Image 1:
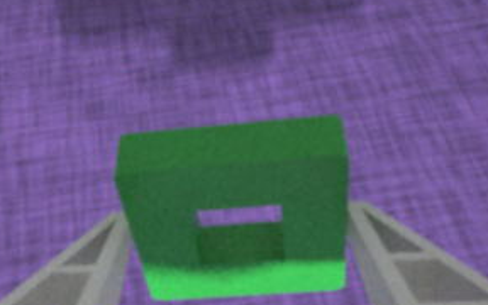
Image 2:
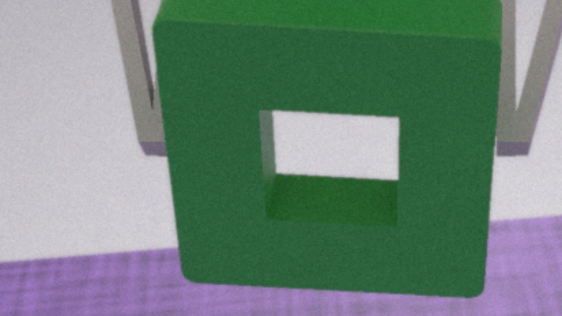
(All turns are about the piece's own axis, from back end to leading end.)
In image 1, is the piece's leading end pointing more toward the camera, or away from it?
away
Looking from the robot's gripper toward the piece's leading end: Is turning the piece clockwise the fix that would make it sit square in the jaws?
yes
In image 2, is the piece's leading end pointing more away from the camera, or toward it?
toward
